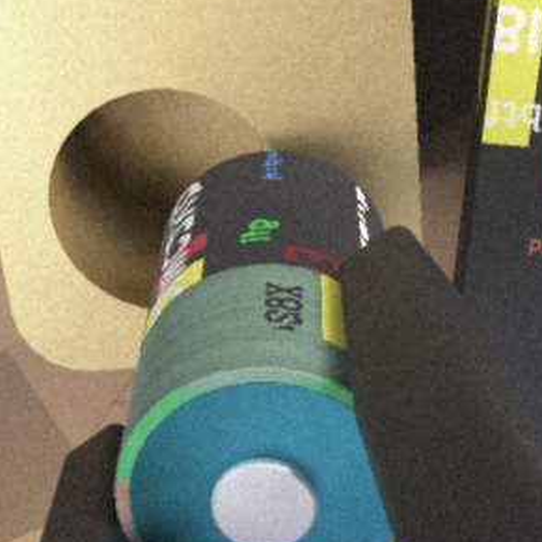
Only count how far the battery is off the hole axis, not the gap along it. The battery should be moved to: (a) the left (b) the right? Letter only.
a
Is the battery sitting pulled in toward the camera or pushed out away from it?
Pushed out away from the camera, 3.2 mm.
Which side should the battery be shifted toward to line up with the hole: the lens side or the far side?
the lens side
